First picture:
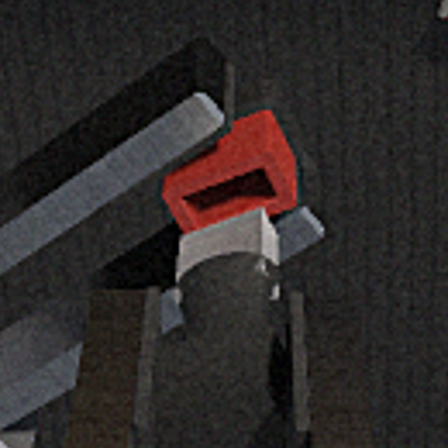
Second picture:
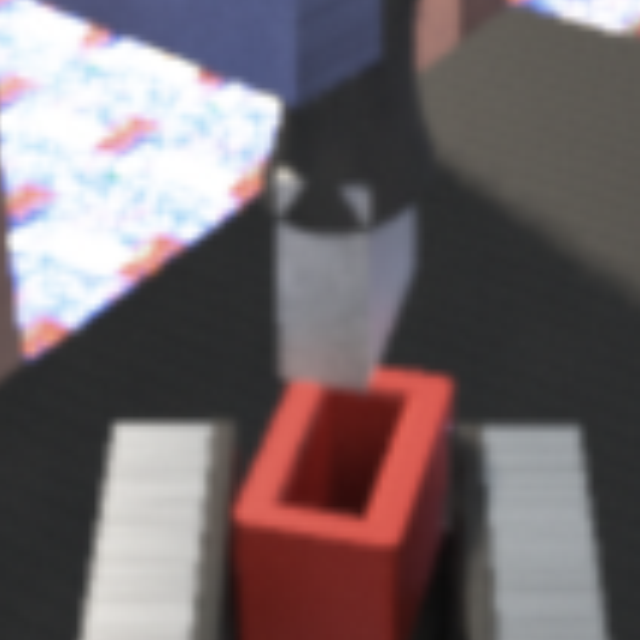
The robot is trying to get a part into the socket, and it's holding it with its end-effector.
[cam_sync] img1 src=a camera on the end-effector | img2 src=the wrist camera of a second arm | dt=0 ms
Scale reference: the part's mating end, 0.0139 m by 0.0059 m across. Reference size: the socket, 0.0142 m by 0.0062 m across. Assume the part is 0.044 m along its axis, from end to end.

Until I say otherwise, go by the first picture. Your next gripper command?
It's lined up and straight, so push it straight in.

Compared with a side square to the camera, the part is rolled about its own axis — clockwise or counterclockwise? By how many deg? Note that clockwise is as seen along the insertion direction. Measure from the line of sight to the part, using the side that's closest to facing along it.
27° counterclockwise

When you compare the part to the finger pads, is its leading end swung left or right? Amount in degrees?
1° right

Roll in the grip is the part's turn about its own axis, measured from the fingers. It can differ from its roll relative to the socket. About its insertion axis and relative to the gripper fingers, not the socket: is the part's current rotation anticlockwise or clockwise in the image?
anticlockwise

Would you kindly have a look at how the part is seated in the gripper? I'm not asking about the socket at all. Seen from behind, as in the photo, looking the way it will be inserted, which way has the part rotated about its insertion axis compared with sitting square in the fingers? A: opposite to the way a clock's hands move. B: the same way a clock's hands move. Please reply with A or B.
A
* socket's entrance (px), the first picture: x=229, y=198
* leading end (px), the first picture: x=229, y=235
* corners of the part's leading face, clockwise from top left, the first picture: x=183, y=235, x=260, y=207, x=275, y=234, x=198, y=262
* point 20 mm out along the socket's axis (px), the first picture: x=227, y=272
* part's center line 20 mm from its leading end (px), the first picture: x=225, y=315
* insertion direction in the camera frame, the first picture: [0.03, -0.53, 0.85]
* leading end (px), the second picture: x=348, y=329
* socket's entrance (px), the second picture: x=347, y=447
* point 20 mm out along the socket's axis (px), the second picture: x=349, y=210
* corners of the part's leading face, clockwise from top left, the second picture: x=332, y=271, x=409, y=281, x=366, y=391, x=284, y=379
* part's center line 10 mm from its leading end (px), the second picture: x=348, y=206
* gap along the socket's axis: 10.3 mm
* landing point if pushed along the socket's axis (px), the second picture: x=347, y=445
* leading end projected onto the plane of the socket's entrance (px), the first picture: x=230, y=198

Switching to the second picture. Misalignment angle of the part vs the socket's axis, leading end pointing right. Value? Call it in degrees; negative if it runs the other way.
0
